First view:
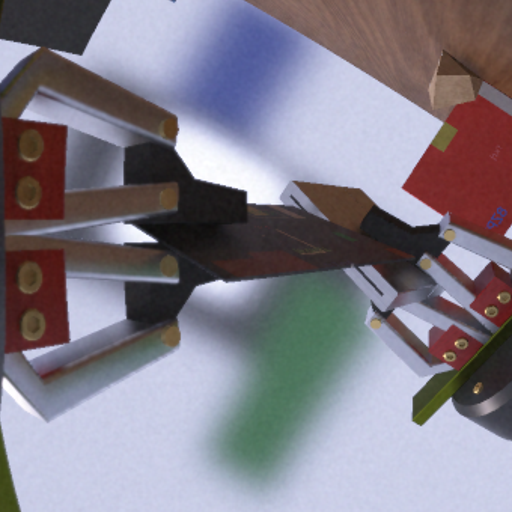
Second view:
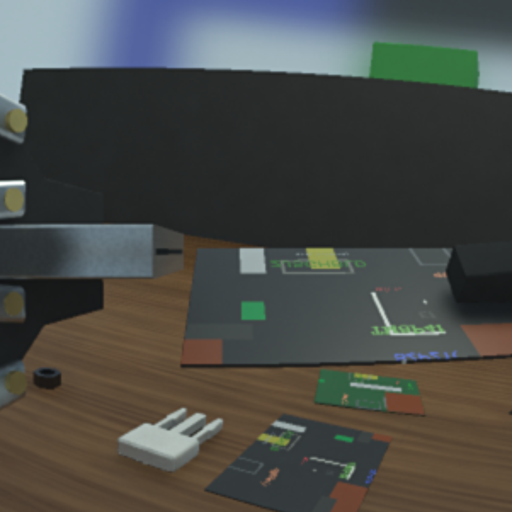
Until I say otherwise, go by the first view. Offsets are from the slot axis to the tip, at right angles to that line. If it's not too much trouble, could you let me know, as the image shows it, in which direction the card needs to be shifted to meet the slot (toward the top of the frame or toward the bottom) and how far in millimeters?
Toward the bottom of the frame, 4 mm
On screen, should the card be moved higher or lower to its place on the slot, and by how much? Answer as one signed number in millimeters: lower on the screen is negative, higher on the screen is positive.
-4 mm
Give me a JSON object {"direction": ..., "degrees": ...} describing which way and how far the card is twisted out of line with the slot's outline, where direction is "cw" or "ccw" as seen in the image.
{"direction": "ccw", "degrees": 22}
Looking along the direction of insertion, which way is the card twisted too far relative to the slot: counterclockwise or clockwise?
counterclockwise
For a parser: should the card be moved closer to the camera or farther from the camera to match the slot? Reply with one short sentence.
It should be moved farther from the camera.
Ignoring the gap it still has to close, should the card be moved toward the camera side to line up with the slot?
No
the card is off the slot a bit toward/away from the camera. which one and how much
toward, 10 mm
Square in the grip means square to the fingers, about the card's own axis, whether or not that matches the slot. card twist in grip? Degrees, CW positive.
+20°
